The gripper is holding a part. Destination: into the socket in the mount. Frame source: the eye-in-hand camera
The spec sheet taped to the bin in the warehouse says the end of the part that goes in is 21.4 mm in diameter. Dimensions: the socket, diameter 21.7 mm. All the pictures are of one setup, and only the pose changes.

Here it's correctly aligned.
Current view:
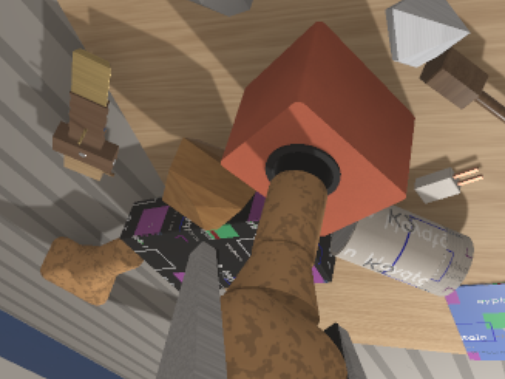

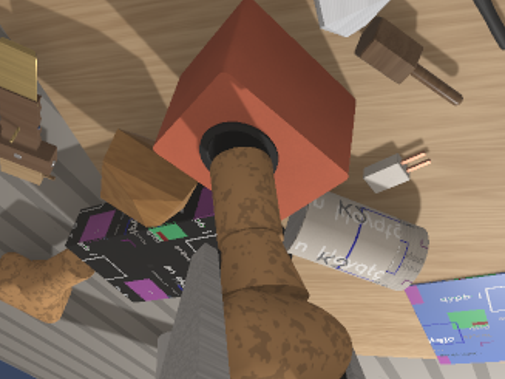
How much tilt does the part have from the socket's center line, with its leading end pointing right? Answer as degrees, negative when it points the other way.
-19

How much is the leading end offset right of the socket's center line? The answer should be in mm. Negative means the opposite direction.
1.5

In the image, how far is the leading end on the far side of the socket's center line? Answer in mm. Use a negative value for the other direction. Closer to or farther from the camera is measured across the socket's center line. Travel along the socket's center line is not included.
-1.3

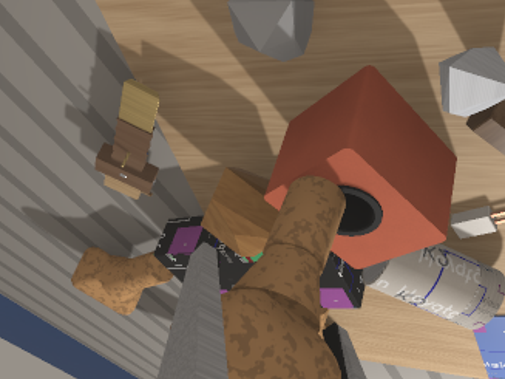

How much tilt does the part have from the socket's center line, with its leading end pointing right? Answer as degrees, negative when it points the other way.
4

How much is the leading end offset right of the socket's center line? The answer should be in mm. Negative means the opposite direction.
-11.0

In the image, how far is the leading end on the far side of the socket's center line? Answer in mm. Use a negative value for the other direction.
-7.2

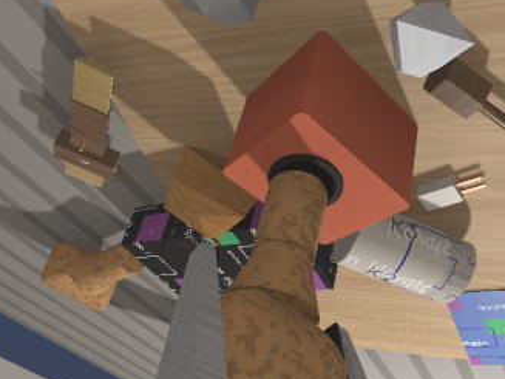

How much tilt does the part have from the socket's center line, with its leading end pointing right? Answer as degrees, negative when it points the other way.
0

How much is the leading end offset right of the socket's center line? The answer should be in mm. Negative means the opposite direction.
-1.8

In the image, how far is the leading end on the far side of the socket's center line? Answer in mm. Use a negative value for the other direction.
-0.6

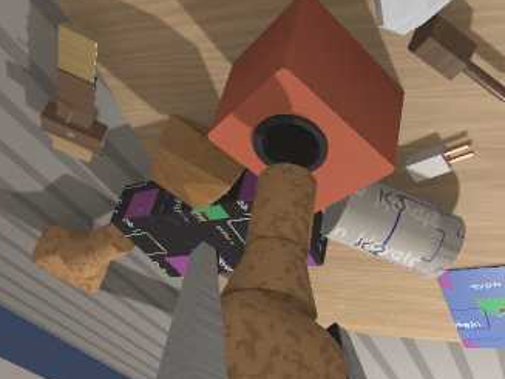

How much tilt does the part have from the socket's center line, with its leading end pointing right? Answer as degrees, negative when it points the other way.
-4

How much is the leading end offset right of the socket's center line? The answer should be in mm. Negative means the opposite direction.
2.4

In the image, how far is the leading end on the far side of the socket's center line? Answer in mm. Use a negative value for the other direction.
2.2

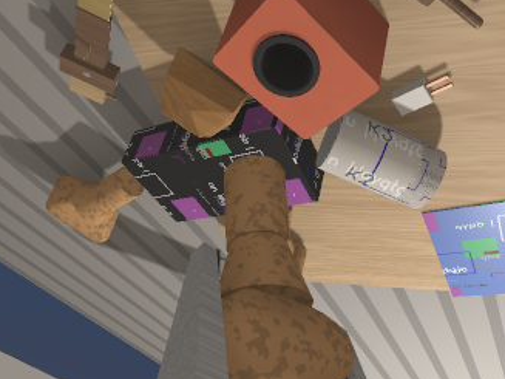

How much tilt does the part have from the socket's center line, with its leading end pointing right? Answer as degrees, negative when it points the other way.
-16

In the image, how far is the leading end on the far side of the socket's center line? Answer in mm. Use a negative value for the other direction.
-3.8

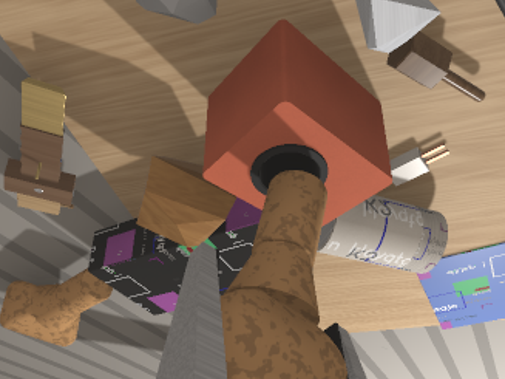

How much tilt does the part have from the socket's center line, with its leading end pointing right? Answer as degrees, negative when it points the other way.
12

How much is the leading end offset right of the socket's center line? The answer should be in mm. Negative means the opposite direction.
3.2

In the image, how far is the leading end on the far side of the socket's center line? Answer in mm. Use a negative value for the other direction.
2.5

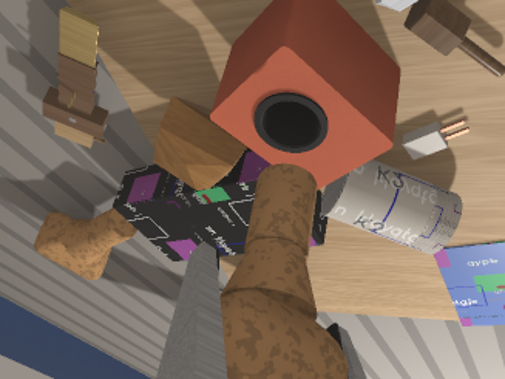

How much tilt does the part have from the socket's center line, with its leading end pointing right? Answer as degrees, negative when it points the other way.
-2

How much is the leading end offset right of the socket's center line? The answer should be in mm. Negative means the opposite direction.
3.5

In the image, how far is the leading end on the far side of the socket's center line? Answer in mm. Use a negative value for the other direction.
2.2
